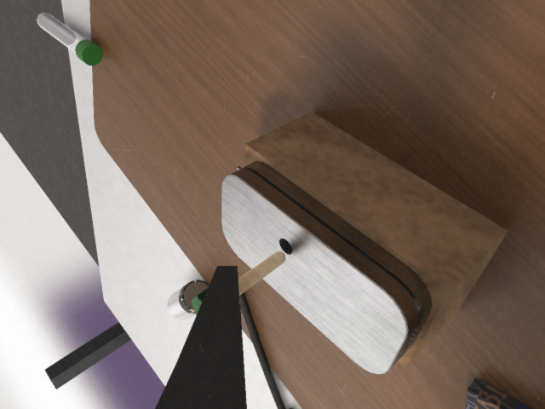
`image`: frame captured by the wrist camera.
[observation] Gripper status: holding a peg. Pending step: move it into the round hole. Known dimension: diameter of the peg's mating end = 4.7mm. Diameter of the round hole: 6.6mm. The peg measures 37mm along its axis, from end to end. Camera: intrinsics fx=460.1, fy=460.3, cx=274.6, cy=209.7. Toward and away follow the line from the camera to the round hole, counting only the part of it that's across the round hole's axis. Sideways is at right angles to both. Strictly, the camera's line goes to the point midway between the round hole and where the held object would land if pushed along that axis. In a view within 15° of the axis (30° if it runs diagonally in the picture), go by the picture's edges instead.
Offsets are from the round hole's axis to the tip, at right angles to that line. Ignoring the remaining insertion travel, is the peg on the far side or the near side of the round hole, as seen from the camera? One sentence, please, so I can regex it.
It is on the far side.
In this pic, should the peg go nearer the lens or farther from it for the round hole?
Nearer
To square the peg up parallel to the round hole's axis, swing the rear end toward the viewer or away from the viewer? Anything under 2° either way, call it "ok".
away
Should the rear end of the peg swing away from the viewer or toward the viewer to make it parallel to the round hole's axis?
away
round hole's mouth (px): [285, 246]
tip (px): [283, 254]
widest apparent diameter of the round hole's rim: 19 px
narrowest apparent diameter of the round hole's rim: 9 px
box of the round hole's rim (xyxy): [279, 238, 292, 254]
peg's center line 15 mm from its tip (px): [253, 276]
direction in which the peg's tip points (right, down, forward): [0.68, -0.42, 0.60]
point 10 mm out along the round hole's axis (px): [265, 260]
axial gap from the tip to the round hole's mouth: 1.5 mm
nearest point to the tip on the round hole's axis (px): [282, 248]
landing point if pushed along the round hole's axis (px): [286, 252]
